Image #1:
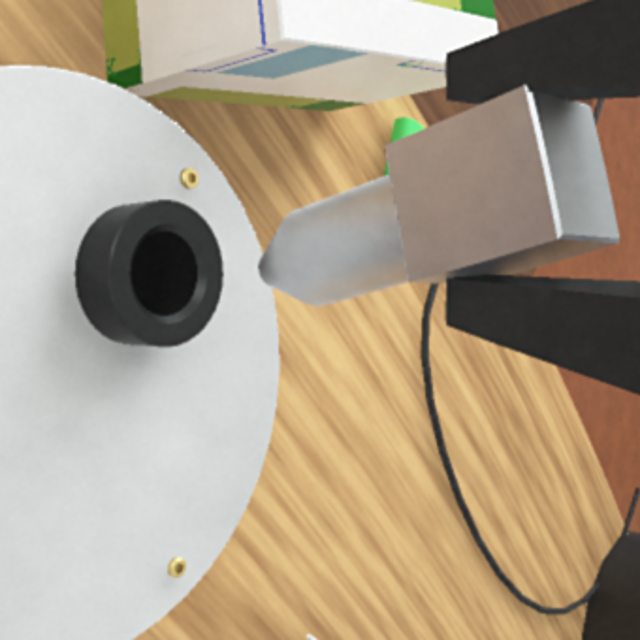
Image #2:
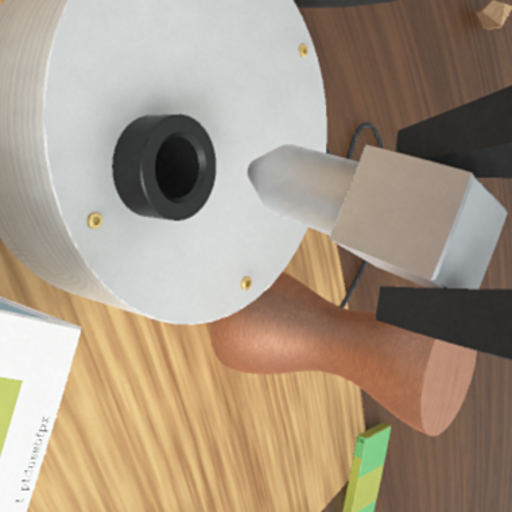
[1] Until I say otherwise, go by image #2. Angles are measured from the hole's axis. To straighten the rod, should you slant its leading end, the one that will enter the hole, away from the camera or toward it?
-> toward

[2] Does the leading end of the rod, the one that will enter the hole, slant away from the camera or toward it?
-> away

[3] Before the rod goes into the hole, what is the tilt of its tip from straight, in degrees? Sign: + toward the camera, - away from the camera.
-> -6°

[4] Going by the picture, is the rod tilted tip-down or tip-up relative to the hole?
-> tip-up

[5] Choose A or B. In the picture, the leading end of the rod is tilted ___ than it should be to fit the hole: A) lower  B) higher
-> B

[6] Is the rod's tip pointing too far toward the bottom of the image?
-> No

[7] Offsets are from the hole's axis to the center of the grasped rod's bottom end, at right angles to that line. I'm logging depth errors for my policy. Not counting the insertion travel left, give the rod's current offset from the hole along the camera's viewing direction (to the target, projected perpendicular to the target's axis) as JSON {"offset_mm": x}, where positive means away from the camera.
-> {"offset_mm": -1.0}
